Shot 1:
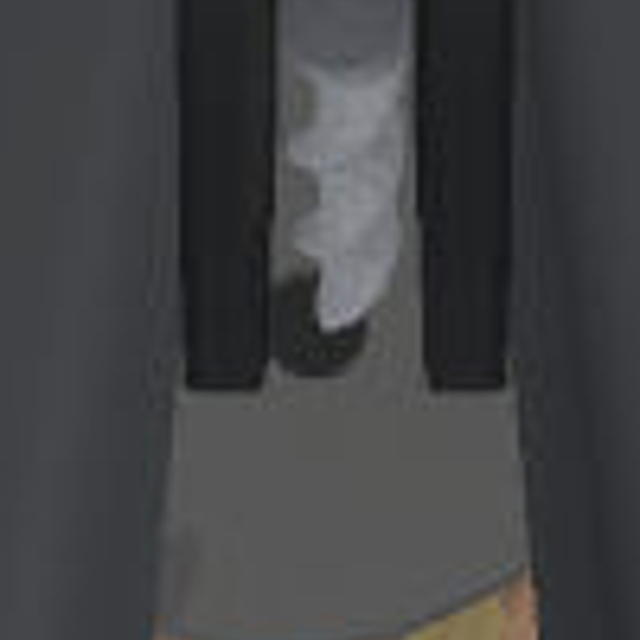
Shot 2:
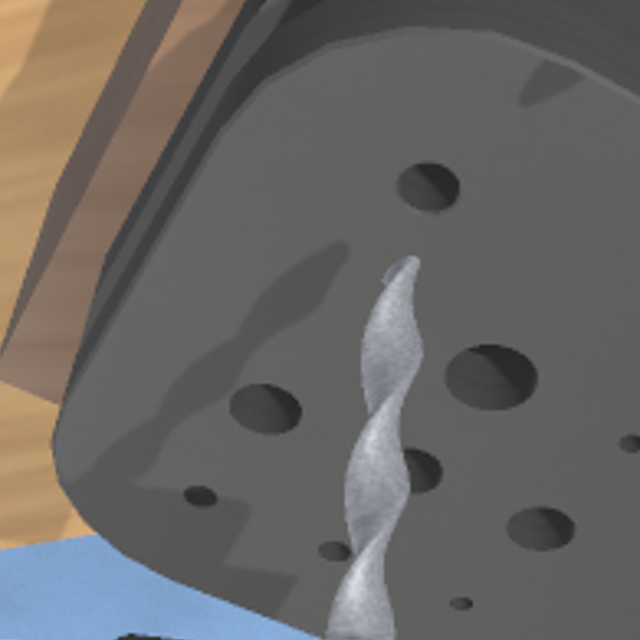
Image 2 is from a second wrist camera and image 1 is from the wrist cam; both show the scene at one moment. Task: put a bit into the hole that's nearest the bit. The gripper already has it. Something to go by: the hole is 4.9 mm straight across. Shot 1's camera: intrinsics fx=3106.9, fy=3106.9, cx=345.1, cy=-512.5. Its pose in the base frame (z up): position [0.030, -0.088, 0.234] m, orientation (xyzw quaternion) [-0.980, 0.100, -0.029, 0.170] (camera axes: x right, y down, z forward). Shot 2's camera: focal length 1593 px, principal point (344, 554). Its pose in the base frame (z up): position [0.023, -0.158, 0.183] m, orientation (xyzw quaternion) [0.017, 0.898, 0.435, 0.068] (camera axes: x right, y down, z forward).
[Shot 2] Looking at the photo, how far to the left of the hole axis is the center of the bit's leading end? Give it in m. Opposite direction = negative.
0.001
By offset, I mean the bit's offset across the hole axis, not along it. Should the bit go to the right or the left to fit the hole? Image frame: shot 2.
It should go to the right.
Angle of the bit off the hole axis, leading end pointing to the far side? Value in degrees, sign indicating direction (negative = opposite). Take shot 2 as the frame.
-11
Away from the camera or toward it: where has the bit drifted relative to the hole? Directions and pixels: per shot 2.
Away from it
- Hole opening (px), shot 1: (313, 324)
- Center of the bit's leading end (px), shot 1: (345, 281)
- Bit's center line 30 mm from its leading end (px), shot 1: (345, 47)
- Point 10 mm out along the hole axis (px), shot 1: (316, 305)
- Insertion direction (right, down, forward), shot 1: [-0.02, 0.34, 0.94]
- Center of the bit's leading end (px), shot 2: (401, 272)
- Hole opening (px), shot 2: (429, 189)
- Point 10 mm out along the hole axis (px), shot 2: (419, 274)
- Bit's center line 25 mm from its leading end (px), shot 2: (369, 560)
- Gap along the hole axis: 0.009 m
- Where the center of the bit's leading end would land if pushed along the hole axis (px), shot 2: (410, 198)
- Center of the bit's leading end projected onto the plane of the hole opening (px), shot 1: (341, 300)
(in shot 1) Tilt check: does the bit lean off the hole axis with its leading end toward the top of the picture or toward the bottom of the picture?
Down
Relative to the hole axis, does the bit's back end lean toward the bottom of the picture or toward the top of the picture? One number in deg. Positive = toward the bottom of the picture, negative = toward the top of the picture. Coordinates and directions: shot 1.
-10
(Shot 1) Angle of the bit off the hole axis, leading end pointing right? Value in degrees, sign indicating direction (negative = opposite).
1
